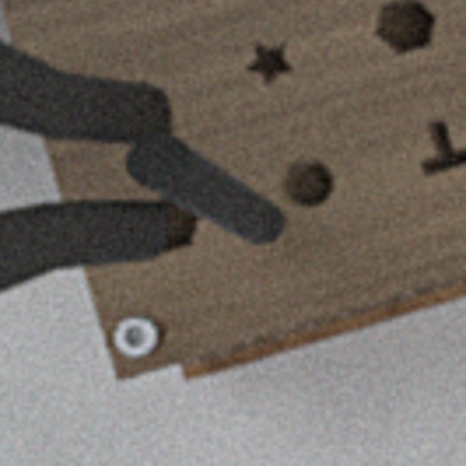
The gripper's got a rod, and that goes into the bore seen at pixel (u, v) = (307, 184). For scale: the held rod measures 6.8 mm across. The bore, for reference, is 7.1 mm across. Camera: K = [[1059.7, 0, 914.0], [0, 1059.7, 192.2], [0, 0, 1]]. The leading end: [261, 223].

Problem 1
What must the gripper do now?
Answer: Swing the rod's rear end 11 degrees down in the image and 8 degrees away from the camera, pivoting on its leading end. Shift the rod 6 mm up in the image and 6 mm toward the camera. Then guide it straight in.
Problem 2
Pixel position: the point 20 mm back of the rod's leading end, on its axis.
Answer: [213, 194]
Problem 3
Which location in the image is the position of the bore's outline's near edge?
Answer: [331, 185]
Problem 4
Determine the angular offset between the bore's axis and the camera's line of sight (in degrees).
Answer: 24
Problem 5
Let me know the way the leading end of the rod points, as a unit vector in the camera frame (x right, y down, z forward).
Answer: [-0.25, 0.23, 0.94]
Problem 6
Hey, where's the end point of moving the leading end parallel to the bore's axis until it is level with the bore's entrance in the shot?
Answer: [264, 223]
